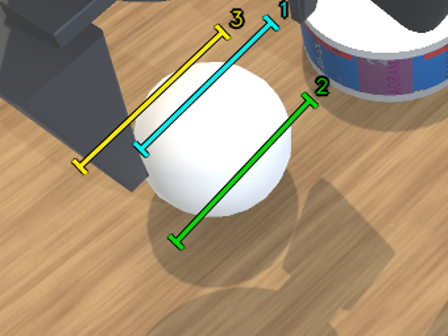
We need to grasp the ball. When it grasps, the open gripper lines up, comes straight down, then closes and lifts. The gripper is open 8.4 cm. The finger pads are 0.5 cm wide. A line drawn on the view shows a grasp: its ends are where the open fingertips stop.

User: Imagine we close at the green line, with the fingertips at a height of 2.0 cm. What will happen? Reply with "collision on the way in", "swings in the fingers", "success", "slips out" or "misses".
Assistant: success
